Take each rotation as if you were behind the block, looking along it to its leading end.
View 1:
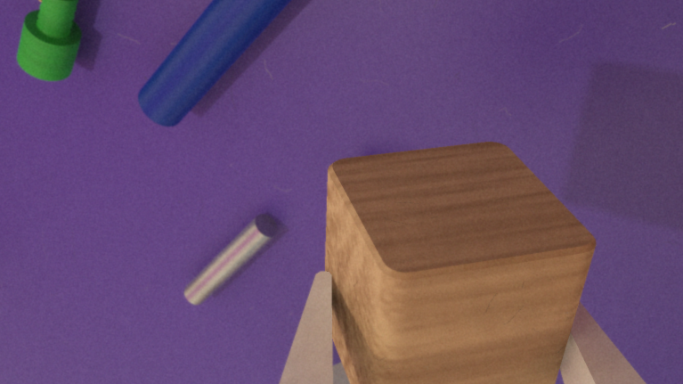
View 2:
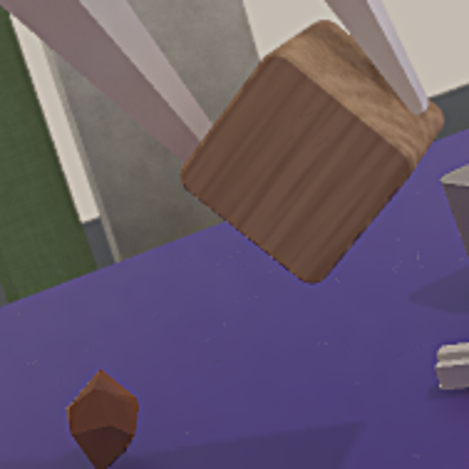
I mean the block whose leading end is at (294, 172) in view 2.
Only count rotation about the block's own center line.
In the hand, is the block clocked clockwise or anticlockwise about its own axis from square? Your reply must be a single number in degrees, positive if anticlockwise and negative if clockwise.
-15

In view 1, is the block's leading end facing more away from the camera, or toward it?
Toward

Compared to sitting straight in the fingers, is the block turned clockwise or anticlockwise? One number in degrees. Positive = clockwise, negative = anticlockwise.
+15
